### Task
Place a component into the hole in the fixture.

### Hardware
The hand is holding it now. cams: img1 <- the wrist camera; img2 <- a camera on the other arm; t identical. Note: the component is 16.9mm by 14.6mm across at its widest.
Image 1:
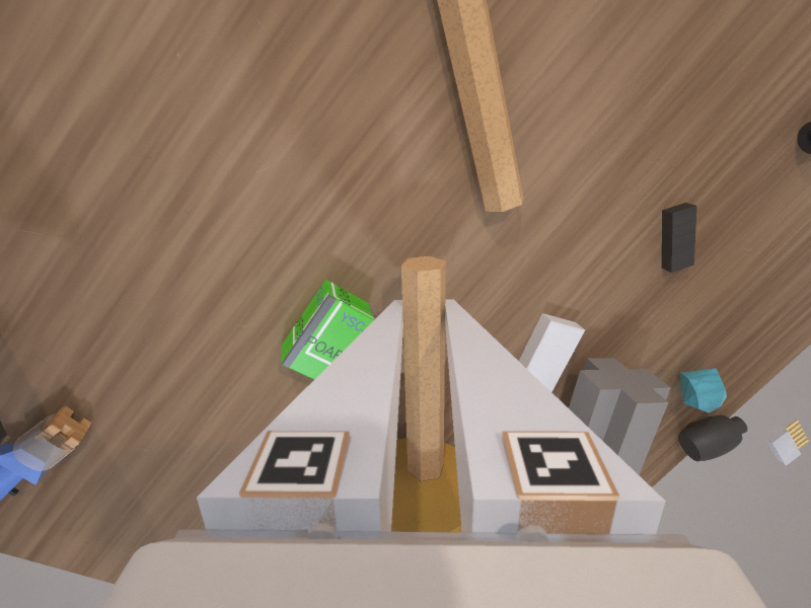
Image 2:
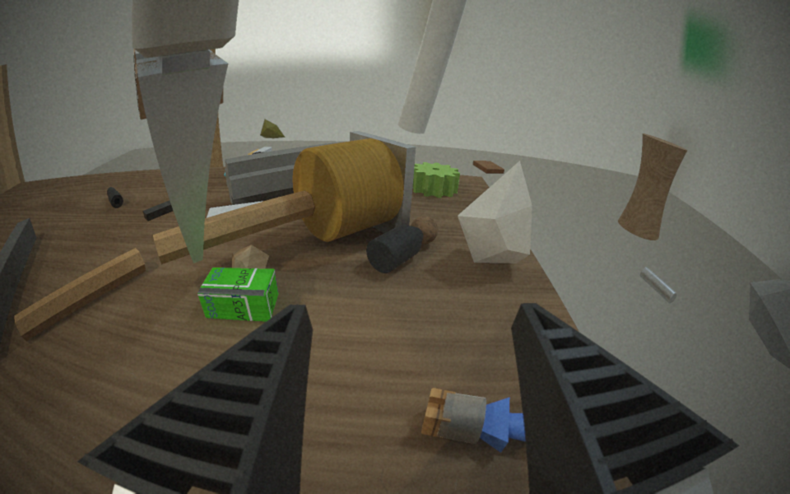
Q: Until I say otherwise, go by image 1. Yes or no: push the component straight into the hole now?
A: Yes. It's lined up and straight, so push it straight in.
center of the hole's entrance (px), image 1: (425, 467)
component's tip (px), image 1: (425, 467)
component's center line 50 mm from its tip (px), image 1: (424, 375)
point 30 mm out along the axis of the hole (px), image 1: (425, 414)
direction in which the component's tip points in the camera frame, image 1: [0.03, 0.91, 0.42]
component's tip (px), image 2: (308, 203)
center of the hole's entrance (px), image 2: (308, 203)
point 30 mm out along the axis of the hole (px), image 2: (266, 215)
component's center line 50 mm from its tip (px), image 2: (235, 224)
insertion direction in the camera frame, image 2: [0.74, -0.30, 0.60]
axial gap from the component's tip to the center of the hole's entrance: 0.2 mm
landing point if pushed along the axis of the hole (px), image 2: (308, 202)
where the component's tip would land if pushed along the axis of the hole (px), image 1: (425, 467)
